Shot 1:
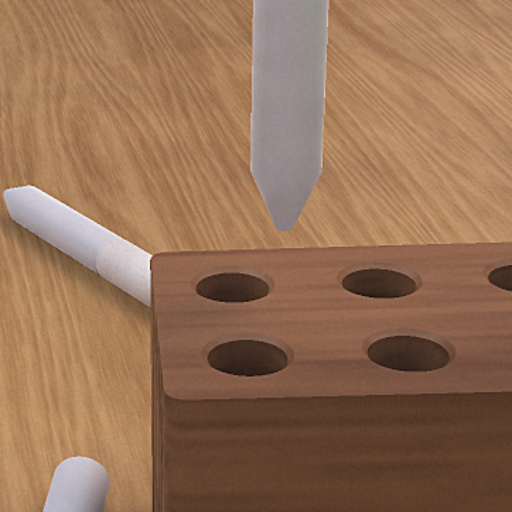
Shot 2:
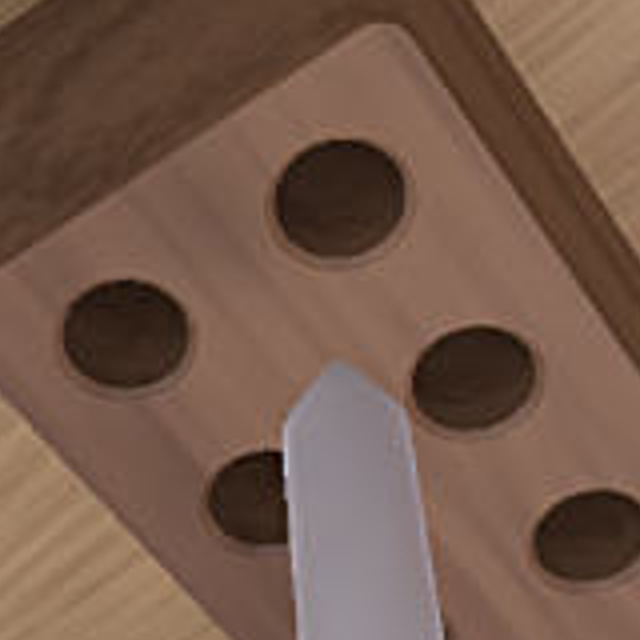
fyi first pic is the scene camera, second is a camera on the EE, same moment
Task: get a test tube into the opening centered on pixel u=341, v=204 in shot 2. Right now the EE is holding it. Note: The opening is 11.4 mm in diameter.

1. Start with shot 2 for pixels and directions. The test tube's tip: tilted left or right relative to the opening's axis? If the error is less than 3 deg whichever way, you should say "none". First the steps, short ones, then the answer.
Tip at [338, 373]
30 mm back along its center line: [366, 602]
If it were straight, that would be at [375, 602]
The difference has a component of 9.3 px left
At about 13.79 px/mm, that's 9.3 / 13.79 = 0.7 mm
Its rear end leans asin(0.7 / 30) = 1° that way, so its tip points right
Answer: none
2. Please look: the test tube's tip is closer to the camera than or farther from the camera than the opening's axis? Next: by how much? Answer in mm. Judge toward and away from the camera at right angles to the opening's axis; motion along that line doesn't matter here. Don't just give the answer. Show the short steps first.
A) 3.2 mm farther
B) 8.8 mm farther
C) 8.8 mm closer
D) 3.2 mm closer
Shot 2: tip at [338, 373], opening at [341, 204]
Shot 1: tip at [284, 227], opening at [232, 283]
Let g be the gap along the axis, d the offset away from shot 2's camera, and s the offset to the right in shot 2
s ≈ -2.6 mm
In shot 2 it looks 13.5 mm out along the axis: 0.49 g + 0.87 d + 0.01 s = 13.5
In shot 1 it looks 8.5 mm out along the axis: 0.9 g - 0.14 d + 0.42 s = 8.5
Solving: g = 12.0 mm, d = 8.8 mm
Answer: B
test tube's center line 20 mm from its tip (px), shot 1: [288, 99]
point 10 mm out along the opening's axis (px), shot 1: [233, 225]
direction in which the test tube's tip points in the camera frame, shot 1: [0.05, 0.87, 0.49]
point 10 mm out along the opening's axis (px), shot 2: [352, 265]
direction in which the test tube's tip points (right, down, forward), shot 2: [-0.01, -0.65, 0.76]
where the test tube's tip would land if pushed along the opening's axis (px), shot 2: [325, 297]
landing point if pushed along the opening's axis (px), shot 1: [281, 299]
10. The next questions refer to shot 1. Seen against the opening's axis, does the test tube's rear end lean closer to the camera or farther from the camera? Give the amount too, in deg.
1 deg closer
